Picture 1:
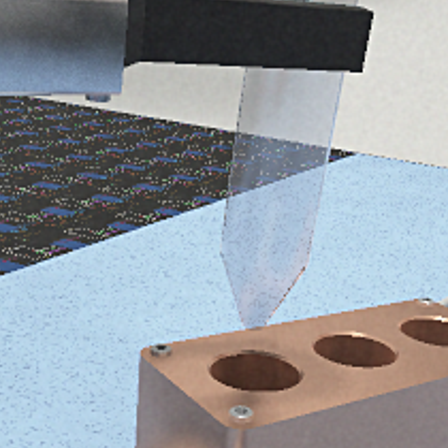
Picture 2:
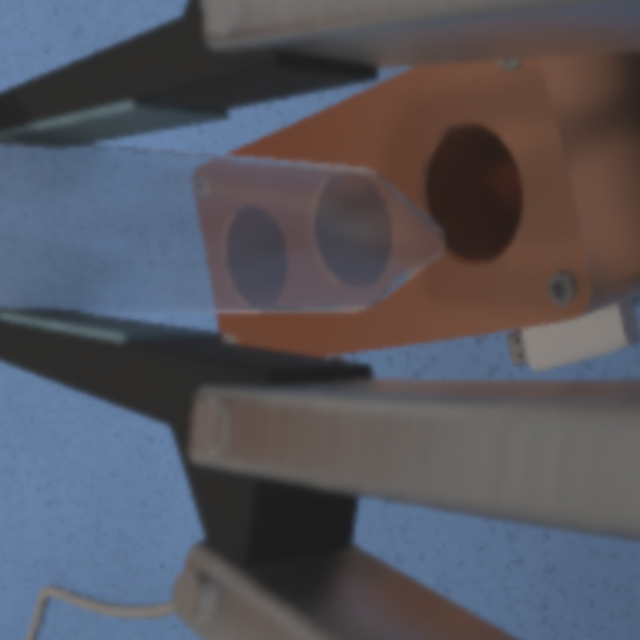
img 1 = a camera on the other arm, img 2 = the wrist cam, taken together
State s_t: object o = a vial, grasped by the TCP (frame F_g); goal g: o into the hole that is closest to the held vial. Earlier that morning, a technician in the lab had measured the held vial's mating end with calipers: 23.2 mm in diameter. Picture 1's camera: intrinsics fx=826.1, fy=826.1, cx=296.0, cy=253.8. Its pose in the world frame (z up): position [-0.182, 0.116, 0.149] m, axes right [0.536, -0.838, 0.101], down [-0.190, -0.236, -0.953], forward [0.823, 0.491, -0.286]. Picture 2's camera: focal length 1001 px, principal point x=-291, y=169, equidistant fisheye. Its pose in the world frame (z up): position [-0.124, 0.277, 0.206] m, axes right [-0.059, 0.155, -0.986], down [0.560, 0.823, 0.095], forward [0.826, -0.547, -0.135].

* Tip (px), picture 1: x=252, y=325
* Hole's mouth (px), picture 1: x=255, y=369
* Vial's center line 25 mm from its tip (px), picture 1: x=266, y=240
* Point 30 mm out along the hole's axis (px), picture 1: x=265, y=261
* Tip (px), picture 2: x=434, y=241
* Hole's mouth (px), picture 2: x=469, y=194
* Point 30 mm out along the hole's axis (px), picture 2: x=359, y=214
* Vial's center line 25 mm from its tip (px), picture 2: x=337, y=238
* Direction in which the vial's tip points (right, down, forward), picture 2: [0.99, 0.06, 0.13]
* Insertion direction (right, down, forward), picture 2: [0.99, -0.10, 0.14]
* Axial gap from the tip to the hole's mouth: 9.8 mm
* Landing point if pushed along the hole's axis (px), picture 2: x=467, y=234
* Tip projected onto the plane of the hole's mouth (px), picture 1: x=249, y=358

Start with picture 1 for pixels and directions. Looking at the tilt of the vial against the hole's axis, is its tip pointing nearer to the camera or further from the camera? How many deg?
8° further

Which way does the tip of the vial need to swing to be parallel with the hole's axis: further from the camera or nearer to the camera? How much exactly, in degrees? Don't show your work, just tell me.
8° nearer

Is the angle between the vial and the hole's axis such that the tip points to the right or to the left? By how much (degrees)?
4° left

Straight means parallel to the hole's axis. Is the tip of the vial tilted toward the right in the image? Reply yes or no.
no

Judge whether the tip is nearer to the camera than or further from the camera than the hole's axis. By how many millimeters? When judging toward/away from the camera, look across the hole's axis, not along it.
7.0 mm further

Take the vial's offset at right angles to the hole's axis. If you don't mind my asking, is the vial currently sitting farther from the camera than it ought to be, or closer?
farther
